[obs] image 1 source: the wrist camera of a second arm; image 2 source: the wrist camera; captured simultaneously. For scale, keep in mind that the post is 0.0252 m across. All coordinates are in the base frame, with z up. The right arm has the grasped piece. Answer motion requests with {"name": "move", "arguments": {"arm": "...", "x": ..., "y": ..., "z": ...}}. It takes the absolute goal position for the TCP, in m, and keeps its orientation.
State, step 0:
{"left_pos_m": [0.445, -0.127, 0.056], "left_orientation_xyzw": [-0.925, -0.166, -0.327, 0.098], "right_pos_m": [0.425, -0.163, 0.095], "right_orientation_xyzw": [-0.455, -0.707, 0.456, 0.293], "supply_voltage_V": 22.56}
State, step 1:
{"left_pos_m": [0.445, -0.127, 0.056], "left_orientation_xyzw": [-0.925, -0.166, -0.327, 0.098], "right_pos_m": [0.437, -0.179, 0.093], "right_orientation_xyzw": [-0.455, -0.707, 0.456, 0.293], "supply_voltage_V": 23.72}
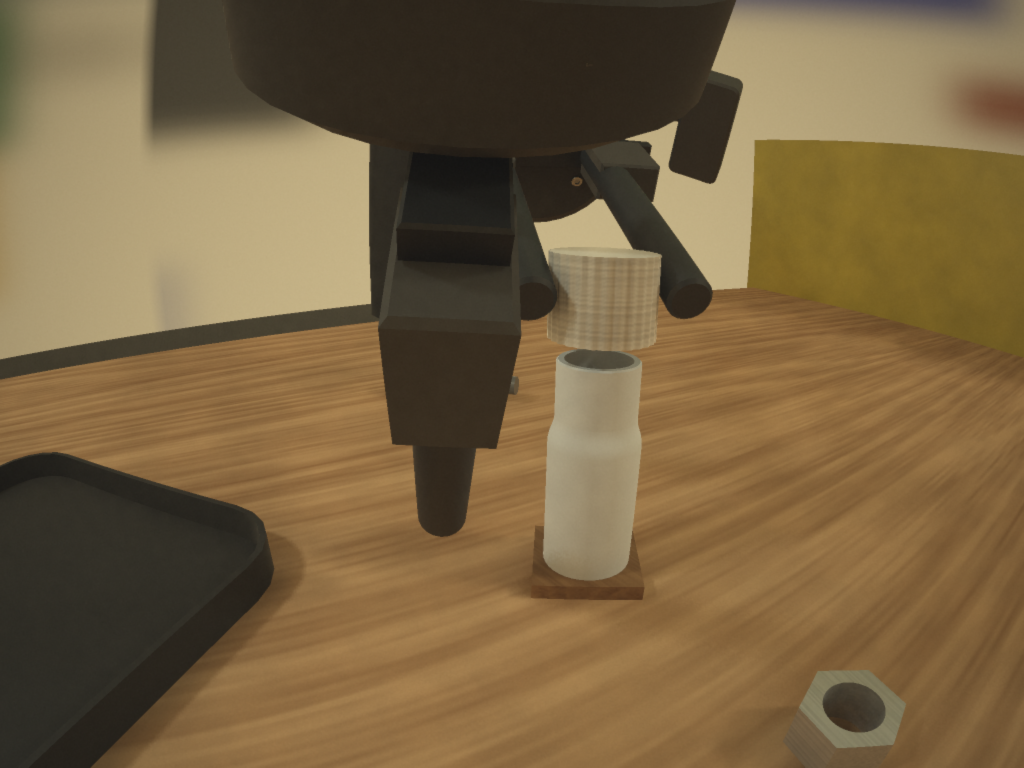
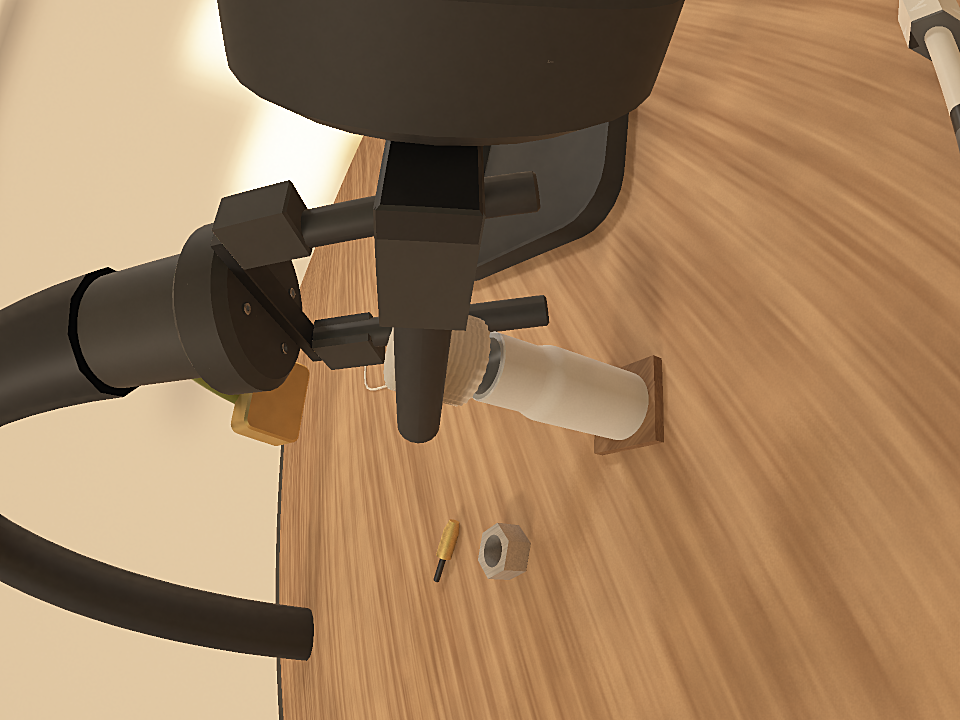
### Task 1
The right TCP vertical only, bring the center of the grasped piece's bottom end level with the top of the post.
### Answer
{"name": "move", "arguments": {"arm": "right", "x": 0.437, "y": -0.179, "z": 0.086}}
